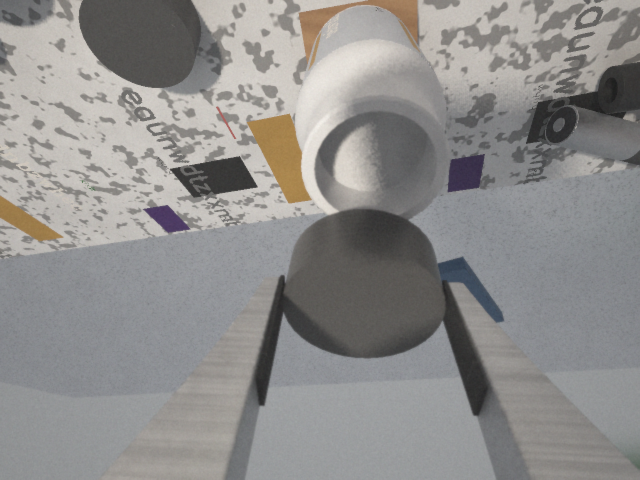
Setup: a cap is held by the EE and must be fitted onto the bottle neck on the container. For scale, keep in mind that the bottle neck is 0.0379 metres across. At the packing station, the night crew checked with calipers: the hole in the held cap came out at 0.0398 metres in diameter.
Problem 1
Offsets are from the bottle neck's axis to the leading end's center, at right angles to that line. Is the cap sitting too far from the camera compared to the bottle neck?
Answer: Yes
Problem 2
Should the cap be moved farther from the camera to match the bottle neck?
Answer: No
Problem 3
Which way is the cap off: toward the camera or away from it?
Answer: Away from the camera, 32.1 mm.
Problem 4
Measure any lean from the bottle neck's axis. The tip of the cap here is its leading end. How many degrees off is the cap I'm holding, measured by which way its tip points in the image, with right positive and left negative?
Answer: 2°
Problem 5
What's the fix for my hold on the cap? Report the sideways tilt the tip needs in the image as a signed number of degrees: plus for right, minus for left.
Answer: -2°
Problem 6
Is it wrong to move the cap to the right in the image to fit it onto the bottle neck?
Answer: No
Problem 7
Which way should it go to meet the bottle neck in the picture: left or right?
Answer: Right
